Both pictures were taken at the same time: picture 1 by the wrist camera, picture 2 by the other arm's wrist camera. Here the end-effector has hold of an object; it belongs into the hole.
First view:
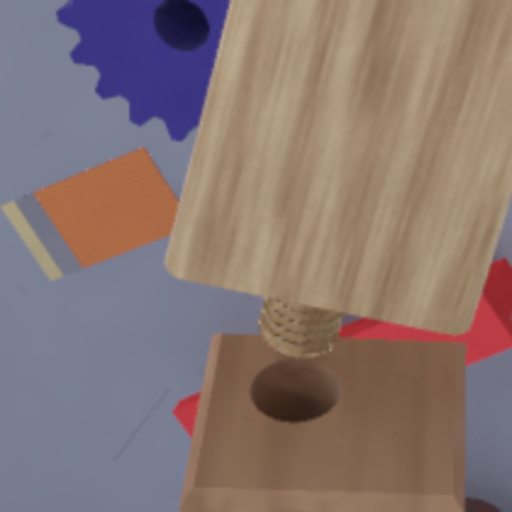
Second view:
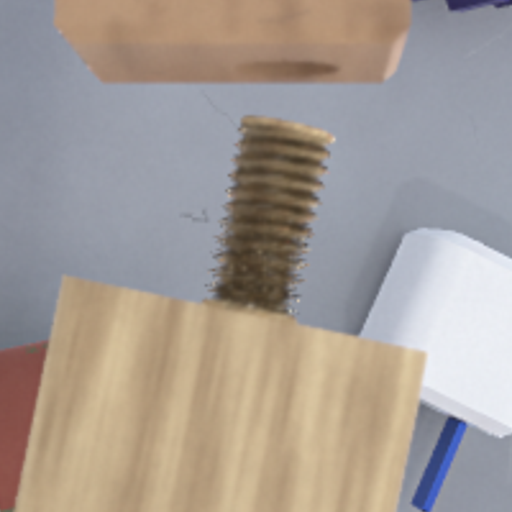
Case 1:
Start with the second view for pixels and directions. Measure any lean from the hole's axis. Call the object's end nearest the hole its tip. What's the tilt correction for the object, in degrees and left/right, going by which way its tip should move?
12° left
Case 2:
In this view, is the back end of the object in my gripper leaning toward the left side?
Yes
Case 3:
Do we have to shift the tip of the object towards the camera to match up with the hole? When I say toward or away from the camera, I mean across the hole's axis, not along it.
yes
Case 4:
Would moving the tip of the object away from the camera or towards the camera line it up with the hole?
towards
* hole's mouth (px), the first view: (295, 389)
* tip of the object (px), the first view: (298, 330)
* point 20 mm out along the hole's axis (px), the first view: (296, 226)
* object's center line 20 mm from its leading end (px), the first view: (343, 170)
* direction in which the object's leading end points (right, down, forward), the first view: [-0.27, 0.83, 0.49]
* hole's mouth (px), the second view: (285, 69)
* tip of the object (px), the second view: (287, 126)
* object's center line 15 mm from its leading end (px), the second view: (249, 311)
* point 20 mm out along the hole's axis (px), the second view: (284, 327)
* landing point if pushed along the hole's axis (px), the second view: (287, 76)
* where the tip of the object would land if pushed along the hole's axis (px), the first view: (297, 361)
